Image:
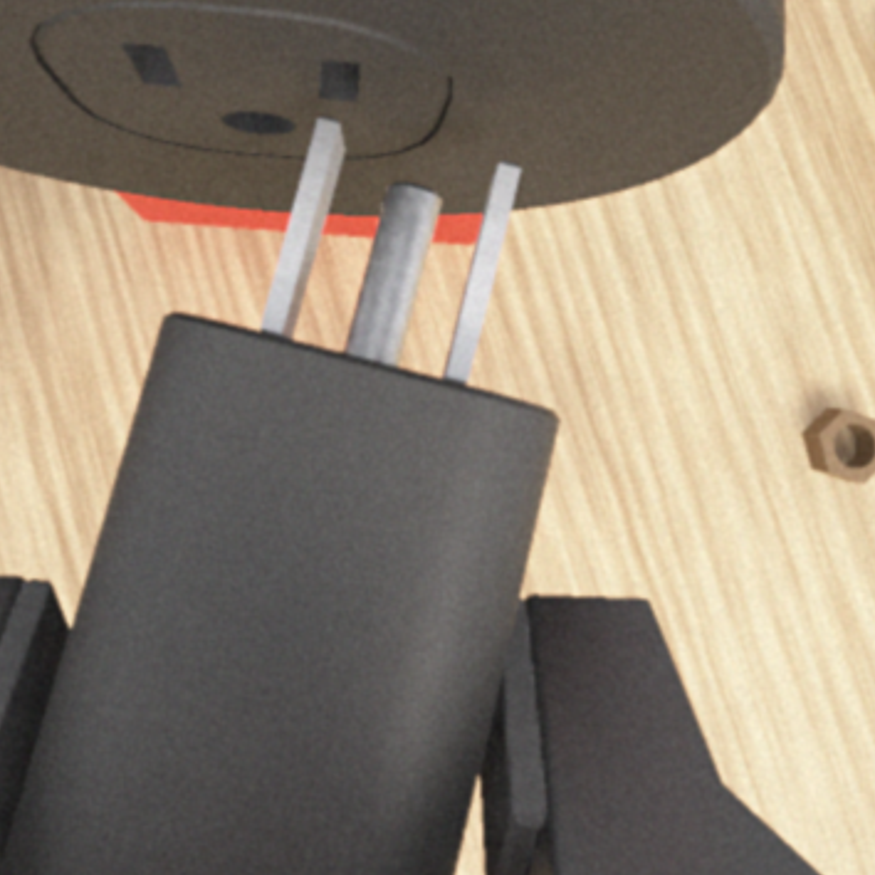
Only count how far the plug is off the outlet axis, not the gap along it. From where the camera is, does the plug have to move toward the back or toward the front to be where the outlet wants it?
front

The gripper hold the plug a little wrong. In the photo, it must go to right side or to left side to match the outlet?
Left side

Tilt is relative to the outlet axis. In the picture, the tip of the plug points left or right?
right

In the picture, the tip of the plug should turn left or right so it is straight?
left
